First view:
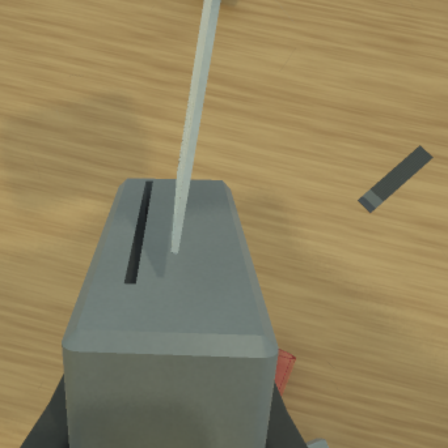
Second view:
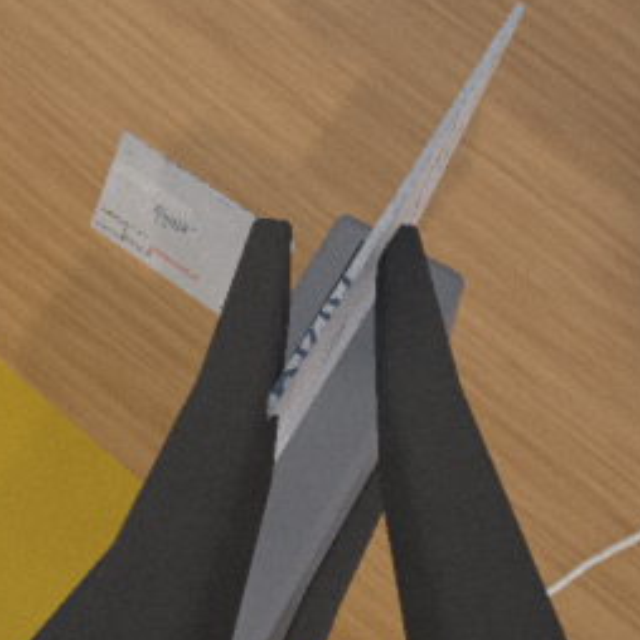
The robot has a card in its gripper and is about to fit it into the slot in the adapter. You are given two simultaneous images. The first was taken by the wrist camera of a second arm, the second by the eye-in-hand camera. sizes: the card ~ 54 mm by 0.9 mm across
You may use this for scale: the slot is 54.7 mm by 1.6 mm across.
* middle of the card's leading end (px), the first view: [177, 203]
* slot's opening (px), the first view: [142, 219]
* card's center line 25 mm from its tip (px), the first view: [203, 42]
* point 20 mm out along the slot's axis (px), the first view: [142, 100]
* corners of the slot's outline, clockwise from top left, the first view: [145, 181], [153, 181], [136, 281], [124, 281]
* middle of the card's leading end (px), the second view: [306, 405]
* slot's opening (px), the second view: [283, 379]
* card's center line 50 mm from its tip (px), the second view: [336, 332]
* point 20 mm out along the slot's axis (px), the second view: [272, 350]
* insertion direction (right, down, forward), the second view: [0.06, 0.40, 0.92]
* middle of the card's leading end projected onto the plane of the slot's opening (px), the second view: [308, 409]
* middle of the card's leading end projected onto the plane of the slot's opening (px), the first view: [176, 224]
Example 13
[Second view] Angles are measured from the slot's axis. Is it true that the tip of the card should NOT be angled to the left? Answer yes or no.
yes
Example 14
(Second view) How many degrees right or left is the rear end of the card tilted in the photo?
8° right.
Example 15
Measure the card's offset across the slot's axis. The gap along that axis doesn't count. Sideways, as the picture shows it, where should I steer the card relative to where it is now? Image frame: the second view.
Further left
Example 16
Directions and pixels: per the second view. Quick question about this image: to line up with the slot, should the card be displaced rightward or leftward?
It should be displaced leftward.
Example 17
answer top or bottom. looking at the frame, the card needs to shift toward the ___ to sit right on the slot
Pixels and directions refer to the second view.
top
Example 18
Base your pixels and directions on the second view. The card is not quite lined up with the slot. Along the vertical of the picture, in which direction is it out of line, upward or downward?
Downward
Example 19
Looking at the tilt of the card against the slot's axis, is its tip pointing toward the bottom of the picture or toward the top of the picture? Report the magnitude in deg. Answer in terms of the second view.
up, 1°
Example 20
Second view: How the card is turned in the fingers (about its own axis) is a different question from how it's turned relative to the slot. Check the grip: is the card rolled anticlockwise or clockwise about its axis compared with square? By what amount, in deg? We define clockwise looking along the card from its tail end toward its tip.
clockwise, 29°
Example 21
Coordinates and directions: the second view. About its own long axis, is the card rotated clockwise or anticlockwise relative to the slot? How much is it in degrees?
clockwise, 1°
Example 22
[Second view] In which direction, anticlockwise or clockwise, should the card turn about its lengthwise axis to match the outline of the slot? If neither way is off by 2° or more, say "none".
none
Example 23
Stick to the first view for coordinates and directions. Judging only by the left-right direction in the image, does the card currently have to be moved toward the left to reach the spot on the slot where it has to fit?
Yes
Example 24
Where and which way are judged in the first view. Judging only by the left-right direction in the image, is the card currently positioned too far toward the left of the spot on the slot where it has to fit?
No
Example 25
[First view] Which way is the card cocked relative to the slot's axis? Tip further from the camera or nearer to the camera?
nearer
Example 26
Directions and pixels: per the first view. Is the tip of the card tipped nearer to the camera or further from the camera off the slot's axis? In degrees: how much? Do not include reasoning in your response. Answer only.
nearer, 3°
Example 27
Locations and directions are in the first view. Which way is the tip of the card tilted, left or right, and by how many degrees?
Left, 7 degrees
